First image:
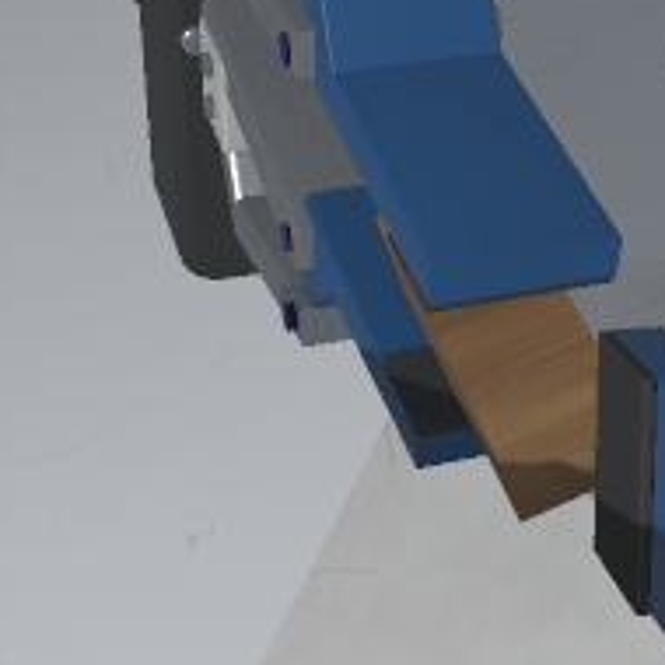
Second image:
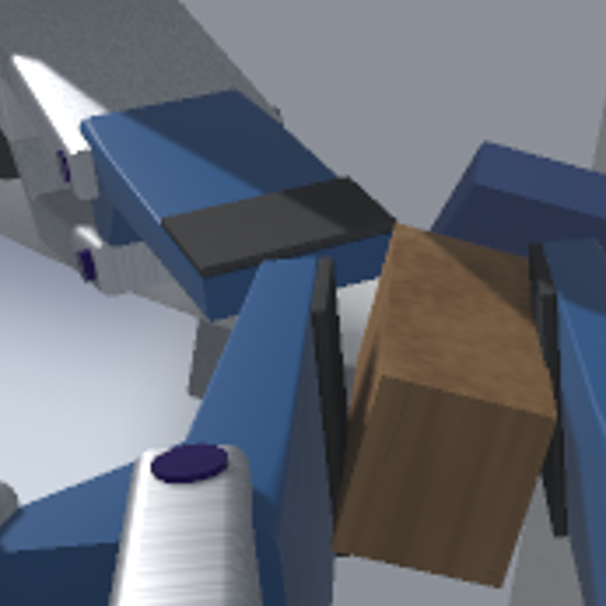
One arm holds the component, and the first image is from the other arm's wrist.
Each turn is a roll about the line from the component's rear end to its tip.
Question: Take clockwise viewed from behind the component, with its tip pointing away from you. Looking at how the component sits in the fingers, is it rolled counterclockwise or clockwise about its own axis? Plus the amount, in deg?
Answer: clockwise, 20°
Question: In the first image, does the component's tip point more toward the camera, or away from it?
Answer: toward
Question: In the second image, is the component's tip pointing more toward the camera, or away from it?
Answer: away
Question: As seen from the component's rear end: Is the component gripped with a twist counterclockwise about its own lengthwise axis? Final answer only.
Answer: no
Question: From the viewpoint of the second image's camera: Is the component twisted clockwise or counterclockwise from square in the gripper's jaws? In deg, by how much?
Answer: clockwise, 20°
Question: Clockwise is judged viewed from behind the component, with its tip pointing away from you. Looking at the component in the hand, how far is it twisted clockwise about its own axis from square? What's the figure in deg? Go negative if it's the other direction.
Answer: +20
